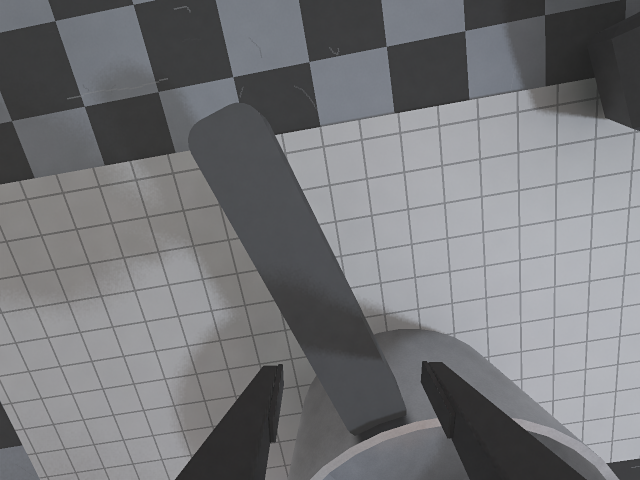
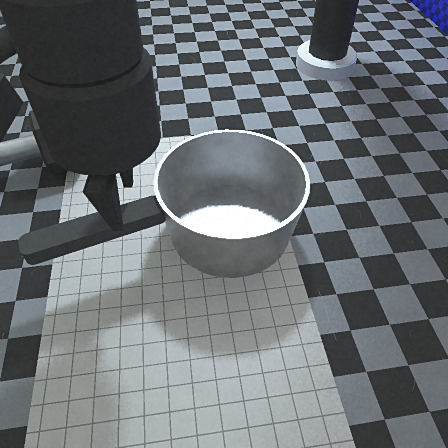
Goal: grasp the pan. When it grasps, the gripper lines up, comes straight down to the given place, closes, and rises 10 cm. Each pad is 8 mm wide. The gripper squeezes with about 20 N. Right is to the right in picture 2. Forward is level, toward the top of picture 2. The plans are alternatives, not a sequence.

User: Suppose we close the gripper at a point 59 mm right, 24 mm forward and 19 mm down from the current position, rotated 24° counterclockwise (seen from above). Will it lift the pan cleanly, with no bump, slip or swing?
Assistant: No.

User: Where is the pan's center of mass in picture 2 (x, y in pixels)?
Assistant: (224, 211)

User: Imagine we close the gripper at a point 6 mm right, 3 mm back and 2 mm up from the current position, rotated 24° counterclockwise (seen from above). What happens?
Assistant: The fingers miss it, and close on air.

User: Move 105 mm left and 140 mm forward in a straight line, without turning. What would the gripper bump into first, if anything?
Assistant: Nothing

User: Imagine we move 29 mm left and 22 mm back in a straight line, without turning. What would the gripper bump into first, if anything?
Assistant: Nothing

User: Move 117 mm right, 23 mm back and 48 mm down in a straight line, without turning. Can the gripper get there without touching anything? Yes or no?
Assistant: No
